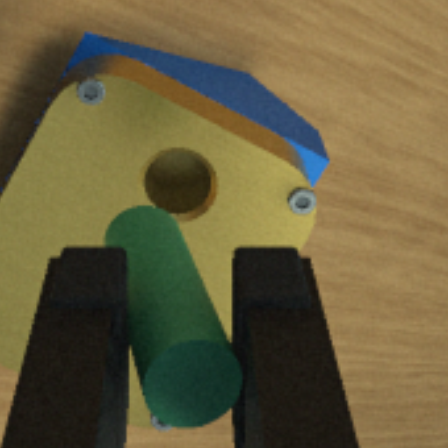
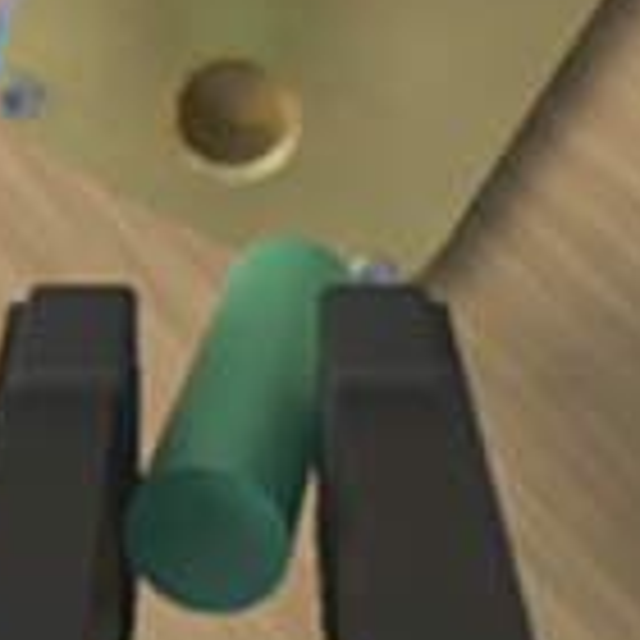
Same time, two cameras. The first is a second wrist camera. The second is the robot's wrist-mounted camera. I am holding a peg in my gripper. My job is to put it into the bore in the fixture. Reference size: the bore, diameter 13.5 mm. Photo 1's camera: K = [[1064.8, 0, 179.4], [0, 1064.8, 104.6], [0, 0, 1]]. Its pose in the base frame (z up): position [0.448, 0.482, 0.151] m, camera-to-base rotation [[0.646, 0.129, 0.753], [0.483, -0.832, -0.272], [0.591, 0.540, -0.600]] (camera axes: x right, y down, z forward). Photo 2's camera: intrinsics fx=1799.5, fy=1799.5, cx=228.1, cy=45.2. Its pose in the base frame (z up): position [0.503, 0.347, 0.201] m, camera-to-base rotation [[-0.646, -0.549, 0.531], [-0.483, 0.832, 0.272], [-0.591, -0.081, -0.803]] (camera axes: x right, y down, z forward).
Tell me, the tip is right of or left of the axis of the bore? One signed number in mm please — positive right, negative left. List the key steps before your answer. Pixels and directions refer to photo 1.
Tip at [142, 241], bore at [177, 185]
Gap along the axis ≈ 36.4 mm
Pushed straight in, it lands at [148, 161]
Its miss has a component of 29.8 px left
Scale that way ≈ 5.03 px/mm
Offset = 29.8 / 5.03 = 5.9 mm
=> -5.9

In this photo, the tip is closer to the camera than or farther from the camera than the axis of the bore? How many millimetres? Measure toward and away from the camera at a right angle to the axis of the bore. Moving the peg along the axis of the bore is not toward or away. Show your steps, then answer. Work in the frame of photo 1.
Photo 1: tip at [142, 241], bore at [177, 185]
Photo 2: tip at [291, 295], bore at [232, 117]
Let g be the gap along the axis, d the offset away from photo 1's camera, and s the offset to the right in photo 1
s ≈ -5.9 mm
In photo 1 it looks 9.2 mm out along the axis: 0.38 g + 0.92 d + 0.03 s = 9.2
In photo 2 it looks 17.5 mm out along the axis: 0.35 g - 0.94 d - 0.05 s = 17.5
Solving: g = 36.3 mm, d = -4.8 mm
=> Closer, 4.8 mm

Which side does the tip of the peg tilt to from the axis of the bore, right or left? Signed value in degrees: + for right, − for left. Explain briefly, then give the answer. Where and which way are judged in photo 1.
Tip at [142, 241]
30 mm back along its center line: [174, 333]
If it were straight, that would be at [135, 335]
The difference has a component of 39.4 px right
At about 7.2 px/mm, that's 39.4 / 7.2 = 5.5 mm
Its back end leans asin(5.5 / 30) = 11° that way, so its tip points left
=> -11
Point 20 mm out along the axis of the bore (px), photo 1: [177, 227]
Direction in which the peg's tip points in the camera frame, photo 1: [-0.18, -0.31, 0.93]
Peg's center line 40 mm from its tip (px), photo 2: [214, 520]
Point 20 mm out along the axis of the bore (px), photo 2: [233, 183]
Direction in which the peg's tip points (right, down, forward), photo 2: [0.18, -0.31, 0.93]
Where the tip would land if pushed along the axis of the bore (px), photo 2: [281, 158]

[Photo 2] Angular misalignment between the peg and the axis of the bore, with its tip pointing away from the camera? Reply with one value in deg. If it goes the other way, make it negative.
0
